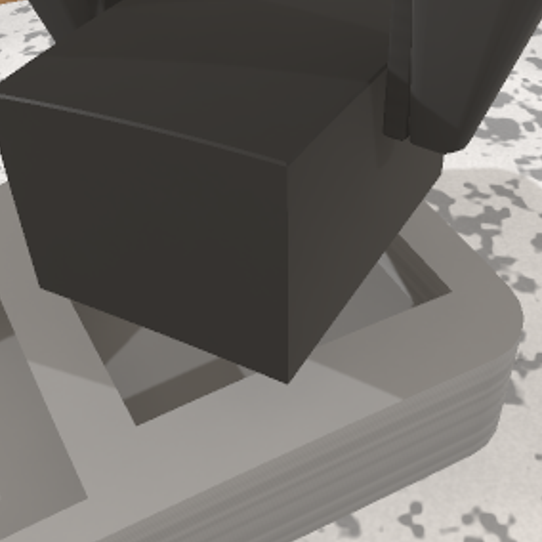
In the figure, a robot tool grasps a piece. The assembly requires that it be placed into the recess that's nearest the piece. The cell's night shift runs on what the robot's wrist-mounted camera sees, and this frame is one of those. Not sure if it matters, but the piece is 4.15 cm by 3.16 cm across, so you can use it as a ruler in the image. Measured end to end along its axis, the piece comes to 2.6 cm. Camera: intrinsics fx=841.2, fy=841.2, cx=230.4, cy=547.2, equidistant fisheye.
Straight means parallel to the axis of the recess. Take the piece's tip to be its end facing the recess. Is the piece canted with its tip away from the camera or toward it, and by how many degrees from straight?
Tip toward the camera, 2°
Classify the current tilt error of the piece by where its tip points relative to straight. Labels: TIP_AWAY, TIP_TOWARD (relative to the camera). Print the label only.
TIP_TOWARD
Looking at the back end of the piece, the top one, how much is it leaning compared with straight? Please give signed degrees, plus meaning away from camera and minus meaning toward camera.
+2°
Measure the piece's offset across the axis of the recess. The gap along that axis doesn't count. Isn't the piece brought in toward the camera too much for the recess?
Yes
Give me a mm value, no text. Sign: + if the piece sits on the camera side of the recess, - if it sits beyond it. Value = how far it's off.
2
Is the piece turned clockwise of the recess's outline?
No.
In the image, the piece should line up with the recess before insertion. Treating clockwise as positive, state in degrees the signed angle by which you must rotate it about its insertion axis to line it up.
+34°
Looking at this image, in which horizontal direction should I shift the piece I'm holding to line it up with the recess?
To the left.
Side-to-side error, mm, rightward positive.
2 mm
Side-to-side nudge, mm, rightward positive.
-2 mm
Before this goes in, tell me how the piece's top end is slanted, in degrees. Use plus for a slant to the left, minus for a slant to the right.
-3°
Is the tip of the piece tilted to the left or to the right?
The tip is tilted to the left.
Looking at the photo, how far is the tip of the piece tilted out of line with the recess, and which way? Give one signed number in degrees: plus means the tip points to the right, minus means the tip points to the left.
-3°
